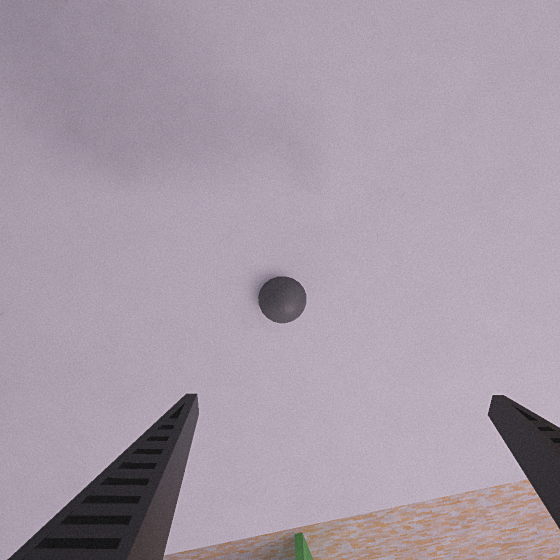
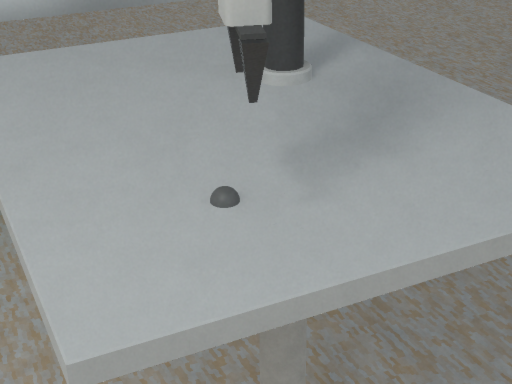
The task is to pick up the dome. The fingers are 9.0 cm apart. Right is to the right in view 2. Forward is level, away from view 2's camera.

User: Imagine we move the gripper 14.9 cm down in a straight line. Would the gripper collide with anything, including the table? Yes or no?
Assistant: Yes
